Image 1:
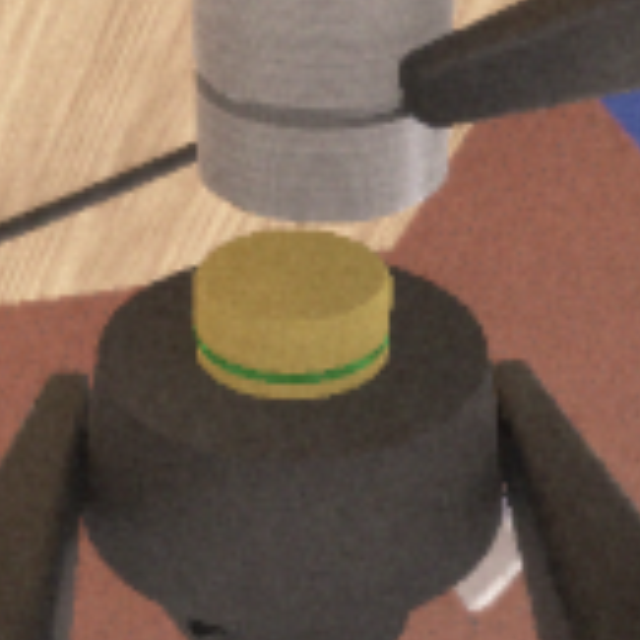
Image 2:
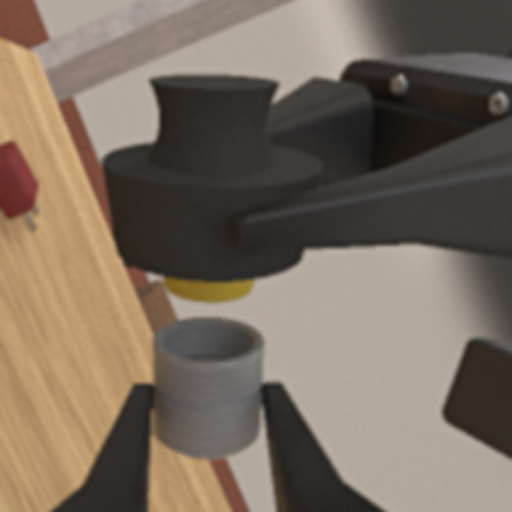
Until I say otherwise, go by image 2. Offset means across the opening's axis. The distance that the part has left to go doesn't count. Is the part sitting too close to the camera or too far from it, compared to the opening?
Too far
